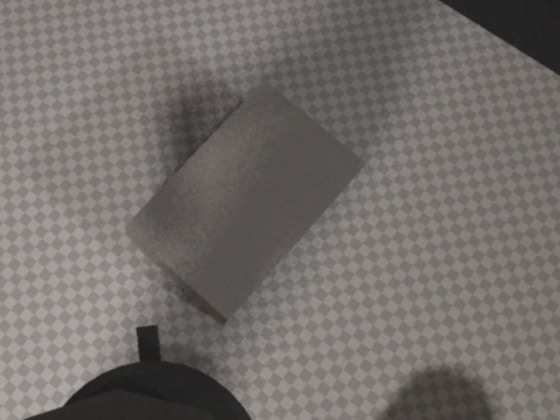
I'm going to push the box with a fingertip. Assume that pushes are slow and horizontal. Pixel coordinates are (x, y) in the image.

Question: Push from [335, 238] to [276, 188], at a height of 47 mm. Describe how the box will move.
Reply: It slides, and turns counterclockwise by about 20° (seen from above).
